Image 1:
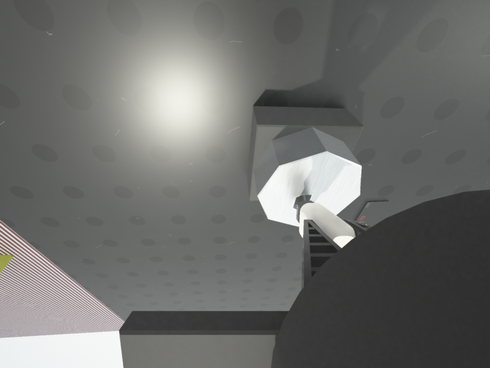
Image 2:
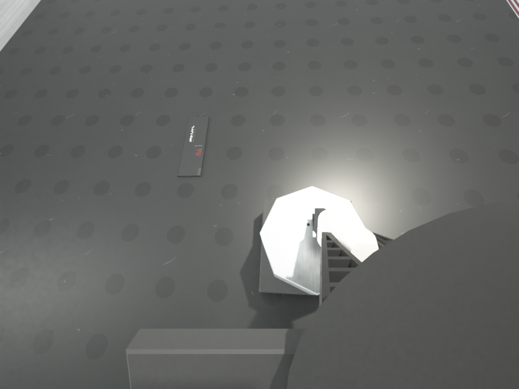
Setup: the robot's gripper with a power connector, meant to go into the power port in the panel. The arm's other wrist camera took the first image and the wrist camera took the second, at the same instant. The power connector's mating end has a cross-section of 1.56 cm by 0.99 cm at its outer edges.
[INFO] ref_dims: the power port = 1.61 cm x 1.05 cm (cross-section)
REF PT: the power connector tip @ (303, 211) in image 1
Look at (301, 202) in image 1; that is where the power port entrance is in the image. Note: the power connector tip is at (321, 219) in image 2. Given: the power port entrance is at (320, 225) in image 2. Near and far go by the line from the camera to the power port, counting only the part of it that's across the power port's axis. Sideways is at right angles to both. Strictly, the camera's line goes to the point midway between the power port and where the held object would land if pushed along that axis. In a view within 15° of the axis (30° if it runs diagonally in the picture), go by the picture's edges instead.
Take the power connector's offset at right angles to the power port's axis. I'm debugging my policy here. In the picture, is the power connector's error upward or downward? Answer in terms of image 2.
Upward

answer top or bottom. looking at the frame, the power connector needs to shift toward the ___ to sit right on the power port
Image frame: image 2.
bottom

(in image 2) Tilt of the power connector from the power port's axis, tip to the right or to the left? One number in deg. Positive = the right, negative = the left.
-3

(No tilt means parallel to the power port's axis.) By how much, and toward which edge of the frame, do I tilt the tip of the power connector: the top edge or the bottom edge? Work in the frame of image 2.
34° toward the bottom edge

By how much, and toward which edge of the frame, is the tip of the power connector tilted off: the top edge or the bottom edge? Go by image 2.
34° toward the top edge
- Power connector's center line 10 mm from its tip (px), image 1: (307, 216)
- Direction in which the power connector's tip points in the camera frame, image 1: [0.00, -0.17, 0.98]
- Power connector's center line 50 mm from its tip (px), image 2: (354, 252)
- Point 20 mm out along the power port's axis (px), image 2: (326, 215)
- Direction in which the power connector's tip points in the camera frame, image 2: [0.00, -0.17, 0.98]
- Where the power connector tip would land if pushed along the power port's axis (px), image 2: (319, 222)
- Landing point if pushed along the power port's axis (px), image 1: (301, 204)

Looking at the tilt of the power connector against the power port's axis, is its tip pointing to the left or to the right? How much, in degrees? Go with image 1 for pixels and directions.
Left, 9 degrees

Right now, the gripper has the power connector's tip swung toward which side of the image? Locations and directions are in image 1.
Left

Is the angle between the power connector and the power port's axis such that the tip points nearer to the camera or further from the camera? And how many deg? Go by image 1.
Further, 33 degrees

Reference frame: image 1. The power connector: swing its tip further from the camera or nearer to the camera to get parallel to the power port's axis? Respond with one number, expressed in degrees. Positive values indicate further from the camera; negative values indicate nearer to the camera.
-33
